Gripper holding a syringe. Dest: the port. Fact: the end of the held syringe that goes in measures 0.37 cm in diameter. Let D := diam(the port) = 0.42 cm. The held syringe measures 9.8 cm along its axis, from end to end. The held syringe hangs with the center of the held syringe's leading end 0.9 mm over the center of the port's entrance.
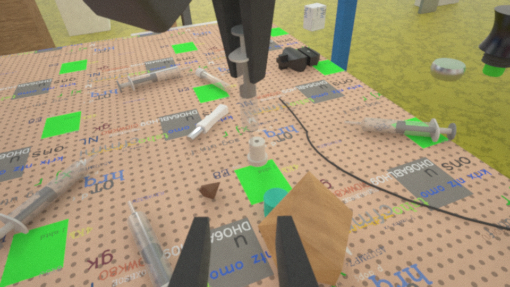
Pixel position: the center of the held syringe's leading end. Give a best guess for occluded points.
[251, 144]
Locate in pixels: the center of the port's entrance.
[256, 141]
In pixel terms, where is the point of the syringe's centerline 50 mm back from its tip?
[248, 93]
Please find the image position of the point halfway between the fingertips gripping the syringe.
[247, 78]
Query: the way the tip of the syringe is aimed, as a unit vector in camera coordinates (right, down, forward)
[0.04, 0.75, 0.66]
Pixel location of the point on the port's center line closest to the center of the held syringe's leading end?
[256, 140]
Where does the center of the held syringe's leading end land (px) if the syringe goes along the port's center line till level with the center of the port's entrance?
[251, 145]
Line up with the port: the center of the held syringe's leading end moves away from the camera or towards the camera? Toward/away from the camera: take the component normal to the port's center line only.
Away
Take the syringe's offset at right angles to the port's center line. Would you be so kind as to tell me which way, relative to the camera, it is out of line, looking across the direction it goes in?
Toward the camera
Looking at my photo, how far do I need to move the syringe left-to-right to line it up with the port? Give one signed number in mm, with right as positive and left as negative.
+4.6 mm
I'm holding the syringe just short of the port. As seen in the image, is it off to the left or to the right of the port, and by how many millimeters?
To the left, 4.6 mm
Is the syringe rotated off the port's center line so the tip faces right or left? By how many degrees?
0°
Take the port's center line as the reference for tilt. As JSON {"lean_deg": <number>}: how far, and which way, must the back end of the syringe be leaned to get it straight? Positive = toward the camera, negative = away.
{"lean_deg": -3}
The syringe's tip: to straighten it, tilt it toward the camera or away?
Toward, by 3°.
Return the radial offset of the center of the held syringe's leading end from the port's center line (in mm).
7.0 mm
